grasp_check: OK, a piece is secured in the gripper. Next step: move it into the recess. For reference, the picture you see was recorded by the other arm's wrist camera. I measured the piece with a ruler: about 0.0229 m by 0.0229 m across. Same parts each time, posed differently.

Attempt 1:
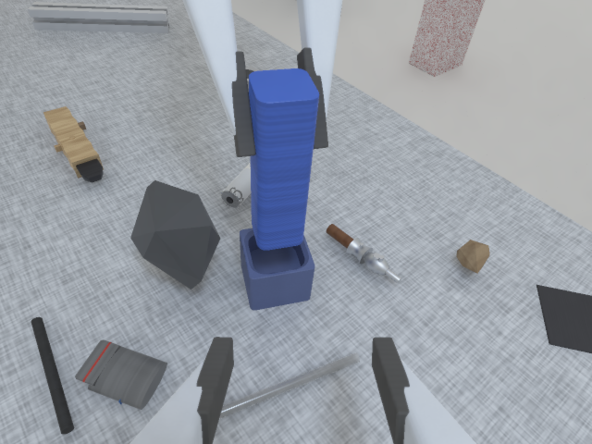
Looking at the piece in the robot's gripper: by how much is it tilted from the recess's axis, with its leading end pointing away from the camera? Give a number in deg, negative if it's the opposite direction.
0
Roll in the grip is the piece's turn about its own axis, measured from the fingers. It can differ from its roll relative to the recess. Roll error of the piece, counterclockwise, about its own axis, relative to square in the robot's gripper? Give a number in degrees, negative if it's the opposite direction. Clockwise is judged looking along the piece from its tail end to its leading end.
0
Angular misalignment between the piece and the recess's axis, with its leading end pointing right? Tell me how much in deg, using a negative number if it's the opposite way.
0
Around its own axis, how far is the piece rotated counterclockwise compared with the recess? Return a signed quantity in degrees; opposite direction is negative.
0
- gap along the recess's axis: 13.4 mm

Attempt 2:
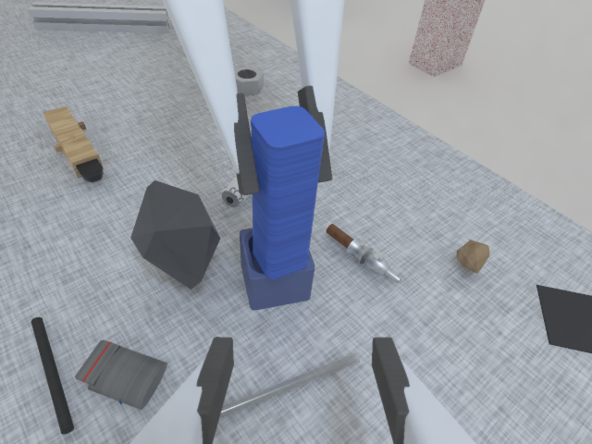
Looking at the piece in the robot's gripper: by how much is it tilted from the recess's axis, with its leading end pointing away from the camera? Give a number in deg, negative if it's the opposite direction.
0
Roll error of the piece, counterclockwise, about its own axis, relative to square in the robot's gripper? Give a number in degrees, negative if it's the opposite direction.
9
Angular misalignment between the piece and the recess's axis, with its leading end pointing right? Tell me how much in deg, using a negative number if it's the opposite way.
0
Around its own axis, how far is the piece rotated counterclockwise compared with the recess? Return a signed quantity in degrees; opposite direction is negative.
12
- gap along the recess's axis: 0.9 mm

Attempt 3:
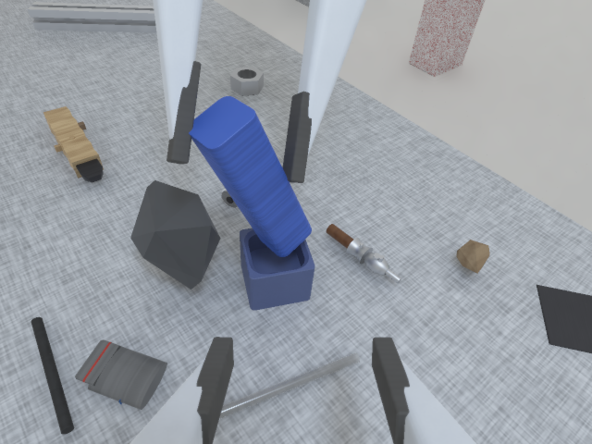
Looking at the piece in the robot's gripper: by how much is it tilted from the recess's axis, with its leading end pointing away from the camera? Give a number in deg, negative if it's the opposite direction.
8
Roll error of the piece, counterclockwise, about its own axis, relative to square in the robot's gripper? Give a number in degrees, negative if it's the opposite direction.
28
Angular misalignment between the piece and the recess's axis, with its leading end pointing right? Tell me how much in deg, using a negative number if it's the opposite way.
20
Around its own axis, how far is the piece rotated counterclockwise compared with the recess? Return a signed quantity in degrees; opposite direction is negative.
26
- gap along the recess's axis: 5.1 mm

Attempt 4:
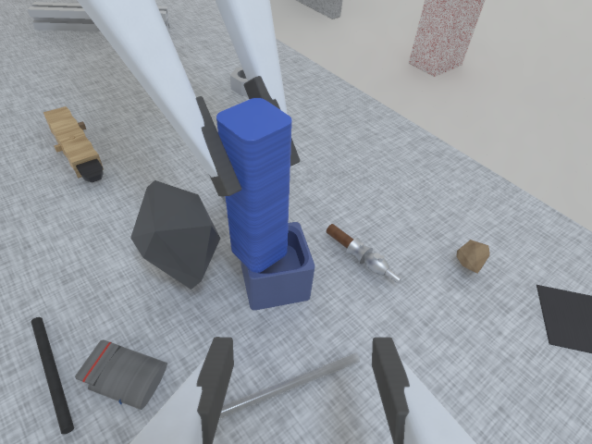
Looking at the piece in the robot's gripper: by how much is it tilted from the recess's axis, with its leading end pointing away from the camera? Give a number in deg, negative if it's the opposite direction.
0
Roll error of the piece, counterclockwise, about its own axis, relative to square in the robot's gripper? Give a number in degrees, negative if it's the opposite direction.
3
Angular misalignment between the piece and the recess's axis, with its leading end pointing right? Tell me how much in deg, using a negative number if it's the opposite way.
1
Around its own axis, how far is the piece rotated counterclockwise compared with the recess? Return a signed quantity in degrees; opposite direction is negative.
27
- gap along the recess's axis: 0.8 mm

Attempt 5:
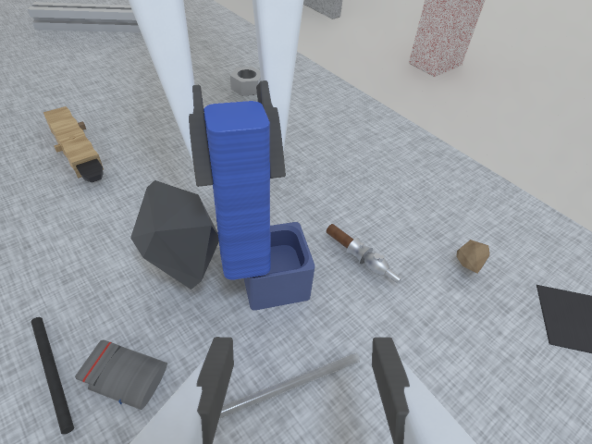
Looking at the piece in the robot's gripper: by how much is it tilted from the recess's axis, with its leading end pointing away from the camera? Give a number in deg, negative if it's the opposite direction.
-6
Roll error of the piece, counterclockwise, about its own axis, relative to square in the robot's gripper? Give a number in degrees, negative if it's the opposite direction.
0
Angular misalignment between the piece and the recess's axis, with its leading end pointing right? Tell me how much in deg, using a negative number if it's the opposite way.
1
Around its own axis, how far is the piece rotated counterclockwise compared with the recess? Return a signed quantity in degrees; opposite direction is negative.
-1
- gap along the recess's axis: 1.3 mm

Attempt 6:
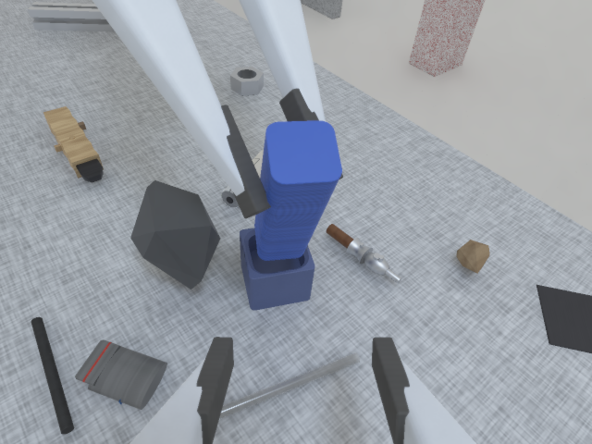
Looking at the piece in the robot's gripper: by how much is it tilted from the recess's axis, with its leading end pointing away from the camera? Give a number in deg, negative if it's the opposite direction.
21
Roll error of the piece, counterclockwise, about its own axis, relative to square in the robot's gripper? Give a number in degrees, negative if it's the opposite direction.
-25
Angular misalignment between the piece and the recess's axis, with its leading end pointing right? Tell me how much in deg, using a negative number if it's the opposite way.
-5
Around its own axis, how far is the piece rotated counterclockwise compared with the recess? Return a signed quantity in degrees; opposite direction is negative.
-5
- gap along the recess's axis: 14.2 mm
